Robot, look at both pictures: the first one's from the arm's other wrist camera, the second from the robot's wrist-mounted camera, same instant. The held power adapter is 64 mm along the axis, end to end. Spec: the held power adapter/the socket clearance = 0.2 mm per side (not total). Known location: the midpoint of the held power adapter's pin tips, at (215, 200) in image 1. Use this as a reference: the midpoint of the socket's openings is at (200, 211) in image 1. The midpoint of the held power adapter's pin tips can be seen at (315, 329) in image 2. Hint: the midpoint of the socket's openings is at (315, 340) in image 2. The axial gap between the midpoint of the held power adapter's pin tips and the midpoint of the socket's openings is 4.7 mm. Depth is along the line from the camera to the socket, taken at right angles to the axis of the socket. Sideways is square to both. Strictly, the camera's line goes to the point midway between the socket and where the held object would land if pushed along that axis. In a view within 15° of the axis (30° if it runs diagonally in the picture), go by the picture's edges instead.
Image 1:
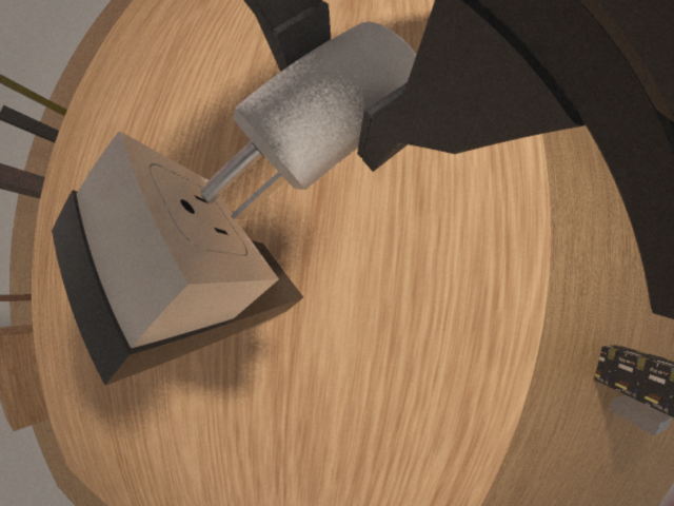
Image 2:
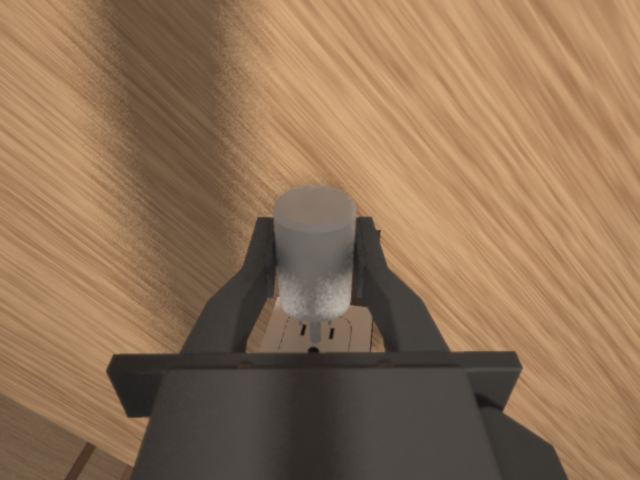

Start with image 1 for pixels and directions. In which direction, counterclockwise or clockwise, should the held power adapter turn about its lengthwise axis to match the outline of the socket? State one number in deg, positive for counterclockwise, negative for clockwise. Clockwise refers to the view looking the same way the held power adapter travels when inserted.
-10
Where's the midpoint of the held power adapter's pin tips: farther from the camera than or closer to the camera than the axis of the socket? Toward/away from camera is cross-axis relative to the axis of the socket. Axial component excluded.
farther
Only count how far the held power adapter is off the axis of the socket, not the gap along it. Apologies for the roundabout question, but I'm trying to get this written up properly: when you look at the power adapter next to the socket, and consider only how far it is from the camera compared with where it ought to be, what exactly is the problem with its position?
It's too far from the camera
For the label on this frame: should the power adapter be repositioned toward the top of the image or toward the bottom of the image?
Top
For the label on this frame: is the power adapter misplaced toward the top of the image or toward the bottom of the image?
Bottom
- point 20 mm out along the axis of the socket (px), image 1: (254, 159)
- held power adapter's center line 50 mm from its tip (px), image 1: (356, 85)
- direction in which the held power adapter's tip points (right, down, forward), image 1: [-0.77, 0.64, 0.06]
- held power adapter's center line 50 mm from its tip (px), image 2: (314, 235)
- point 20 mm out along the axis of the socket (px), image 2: (315, 307)
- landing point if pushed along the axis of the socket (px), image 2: (315, 336)
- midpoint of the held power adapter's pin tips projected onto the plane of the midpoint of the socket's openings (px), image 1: (204, 211)
